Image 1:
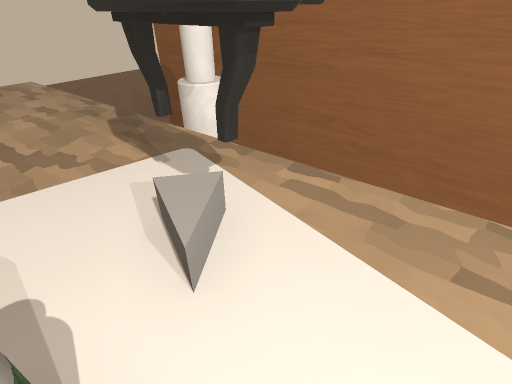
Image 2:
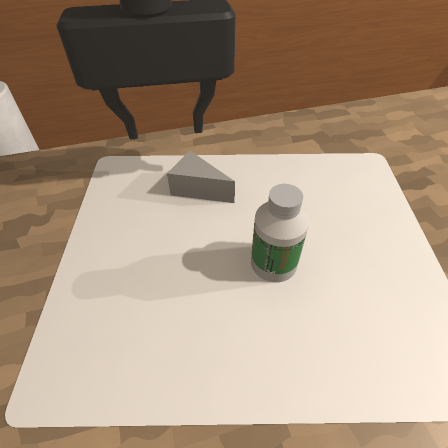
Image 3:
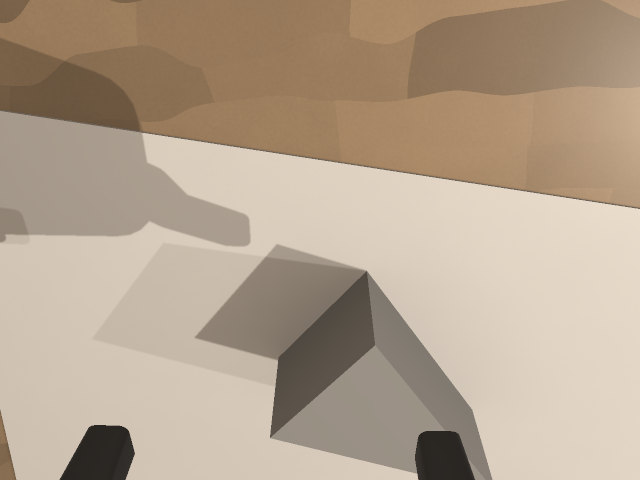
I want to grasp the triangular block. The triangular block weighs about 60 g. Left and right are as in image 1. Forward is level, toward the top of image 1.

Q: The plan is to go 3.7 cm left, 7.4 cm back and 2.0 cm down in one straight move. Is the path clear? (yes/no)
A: yes
